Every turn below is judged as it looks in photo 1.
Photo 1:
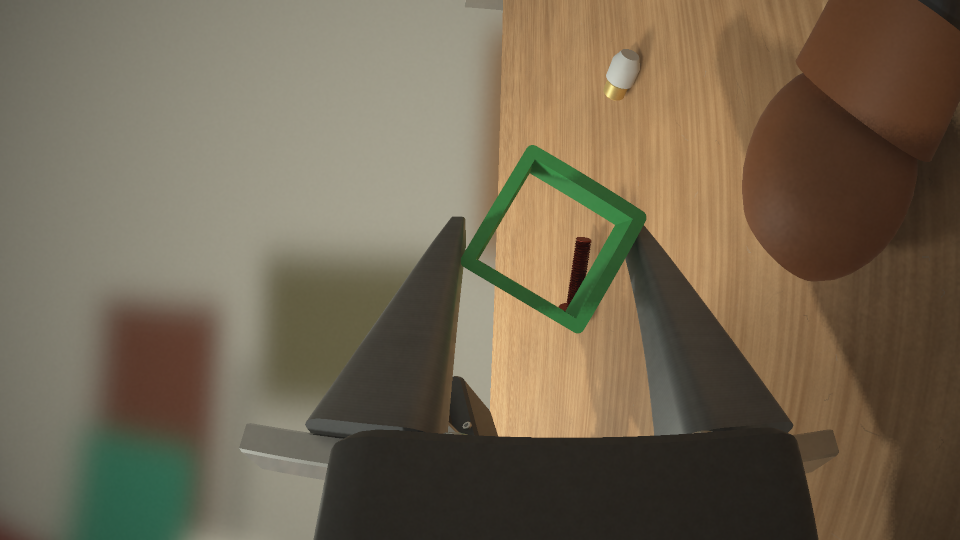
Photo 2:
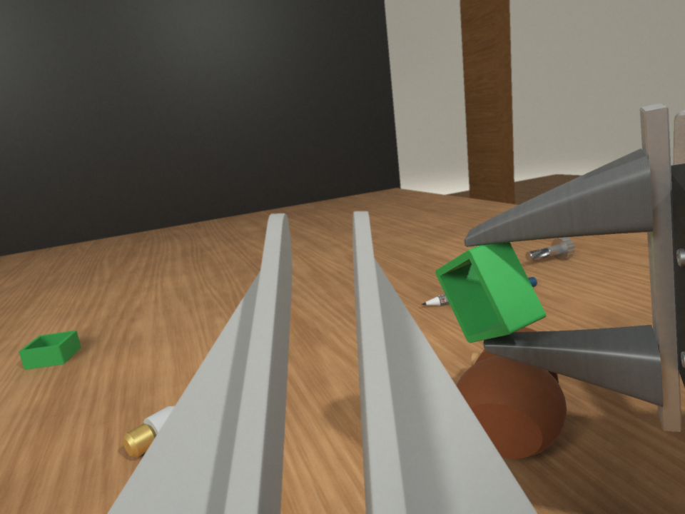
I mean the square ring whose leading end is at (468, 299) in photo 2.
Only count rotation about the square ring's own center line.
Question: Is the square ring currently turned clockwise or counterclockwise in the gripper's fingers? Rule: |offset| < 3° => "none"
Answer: Clockwise
